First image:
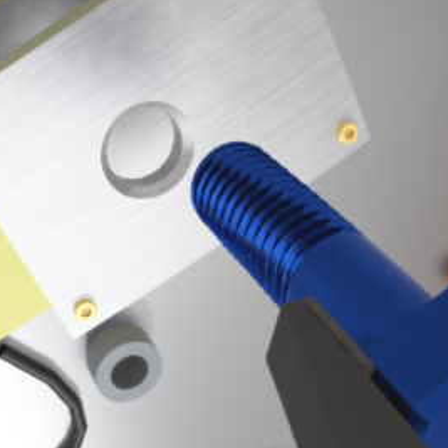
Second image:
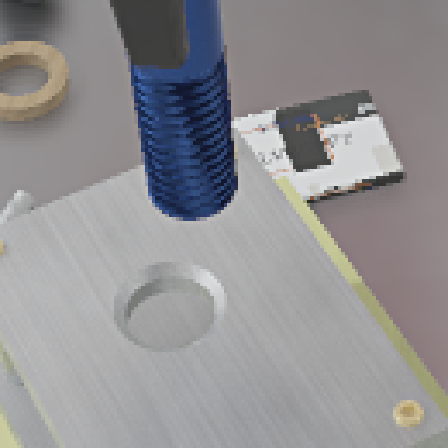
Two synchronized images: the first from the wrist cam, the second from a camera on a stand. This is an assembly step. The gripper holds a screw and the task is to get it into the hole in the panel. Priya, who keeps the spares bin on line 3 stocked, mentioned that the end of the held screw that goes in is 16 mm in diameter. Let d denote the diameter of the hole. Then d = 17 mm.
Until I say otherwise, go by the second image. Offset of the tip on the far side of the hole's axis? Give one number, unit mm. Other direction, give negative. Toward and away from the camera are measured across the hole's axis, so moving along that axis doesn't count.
-2.1
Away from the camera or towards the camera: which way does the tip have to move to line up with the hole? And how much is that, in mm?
Away, 2.1 mm
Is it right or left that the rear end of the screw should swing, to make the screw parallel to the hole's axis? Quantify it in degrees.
Right, 1.0 degrees
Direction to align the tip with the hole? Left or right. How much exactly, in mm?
Left, 6.3 mm
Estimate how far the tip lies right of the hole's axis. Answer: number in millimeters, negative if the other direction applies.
+6.3
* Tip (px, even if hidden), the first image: [230, 183]
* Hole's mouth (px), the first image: [148, 151]
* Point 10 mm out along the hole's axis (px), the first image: [167, 168]
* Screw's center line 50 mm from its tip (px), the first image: [397, 350]
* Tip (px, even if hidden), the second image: [193, 188]
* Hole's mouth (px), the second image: [169, 305]
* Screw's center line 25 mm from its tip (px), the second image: [180, 86]
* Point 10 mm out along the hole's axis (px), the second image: [165, 271]
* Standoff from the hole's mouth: 34.3 mm
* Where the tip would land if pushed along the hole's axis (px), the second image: [204, 310]
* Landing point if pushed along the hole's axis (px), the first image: [154, 119]
